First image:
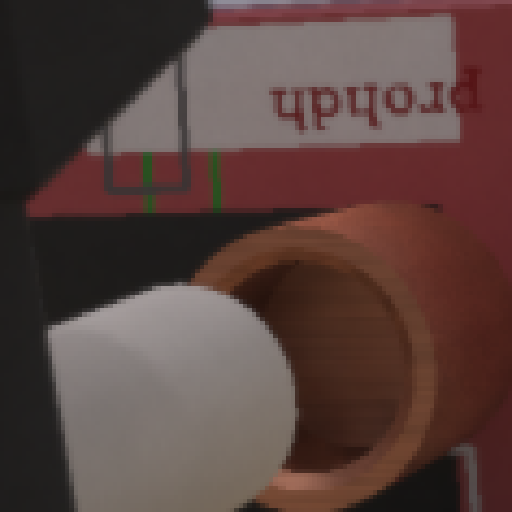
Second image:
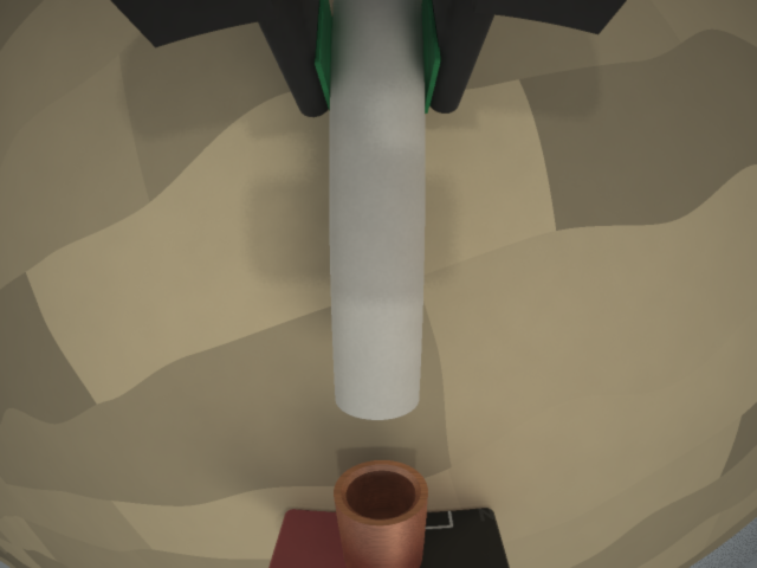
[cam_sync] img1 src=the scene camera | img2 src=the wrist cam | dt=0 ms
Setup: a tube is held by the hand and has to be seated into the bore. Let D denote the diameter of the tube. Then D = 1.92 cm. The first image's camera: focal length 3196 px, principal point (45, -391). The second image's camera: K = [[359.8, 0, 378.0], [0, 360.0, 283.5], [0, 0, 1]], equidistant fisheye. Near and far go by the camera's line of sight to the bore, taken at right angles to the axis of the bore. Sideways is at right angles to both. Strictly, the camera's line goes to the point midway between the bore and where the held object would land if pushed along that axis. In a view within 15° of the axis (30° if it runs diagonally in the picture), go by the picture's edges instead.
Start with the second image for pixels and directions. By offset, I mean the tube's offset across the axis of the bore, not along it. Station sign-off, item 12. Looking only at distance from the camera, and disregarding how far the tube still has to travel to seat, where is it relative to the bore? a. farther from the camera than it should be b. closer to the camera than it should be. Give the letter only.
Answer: b
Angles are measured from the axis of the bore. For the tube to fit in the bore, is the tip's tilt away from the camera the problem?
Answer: No
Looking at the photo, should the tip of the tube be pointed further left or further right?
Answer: It should be pointed further right.
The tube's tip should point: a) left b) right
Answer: b
